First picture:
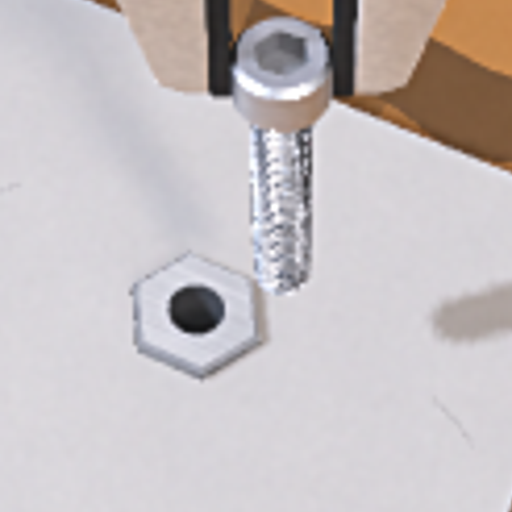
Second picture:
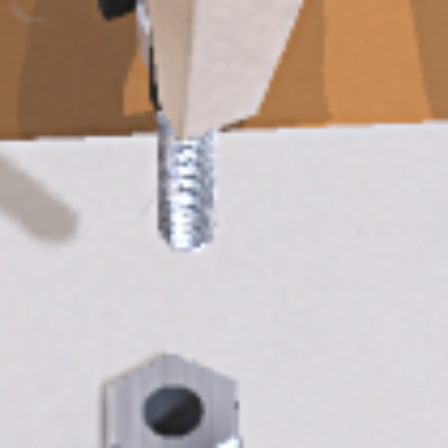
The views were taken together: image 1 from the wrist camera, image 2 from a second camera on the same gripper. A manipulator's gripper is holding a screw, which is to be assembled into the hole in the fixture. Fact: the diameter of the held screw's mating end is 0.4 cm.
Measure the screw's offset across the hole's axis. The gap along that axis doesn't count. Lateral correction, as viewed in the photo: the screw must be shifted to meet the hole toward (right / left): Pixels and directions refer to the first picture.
Left
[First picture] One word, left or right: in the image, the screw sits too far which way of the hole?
right
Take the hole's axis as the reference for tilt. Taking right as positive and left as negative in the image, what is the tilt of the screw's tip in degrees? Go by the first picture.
6°
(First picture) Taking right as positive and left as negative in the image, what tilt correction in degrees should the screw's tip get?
-6°
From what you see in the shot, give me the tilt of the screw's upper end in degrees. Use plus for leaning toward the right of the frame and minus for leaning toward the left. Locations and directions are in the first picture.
-6°
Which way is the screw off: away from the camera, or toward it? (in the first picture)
toward
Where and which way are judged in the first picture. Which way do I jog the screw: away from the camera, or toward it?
away
